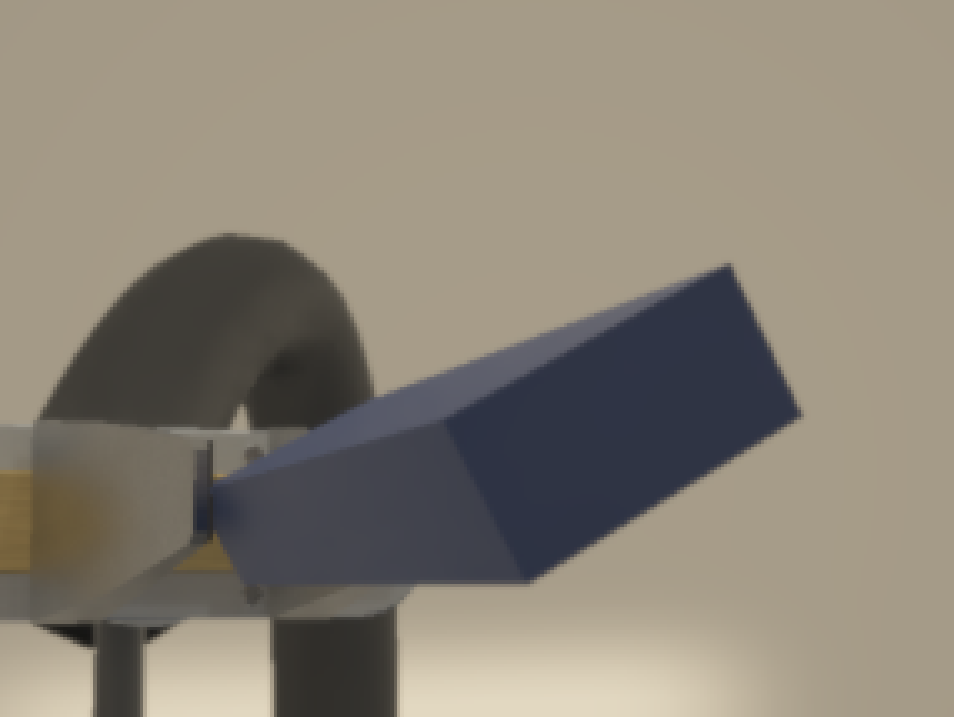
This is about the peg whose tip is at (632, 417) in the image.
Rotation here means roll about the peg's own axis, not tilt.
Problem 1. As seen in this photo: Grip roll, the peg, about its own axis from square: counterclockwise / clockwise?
counterclockwise
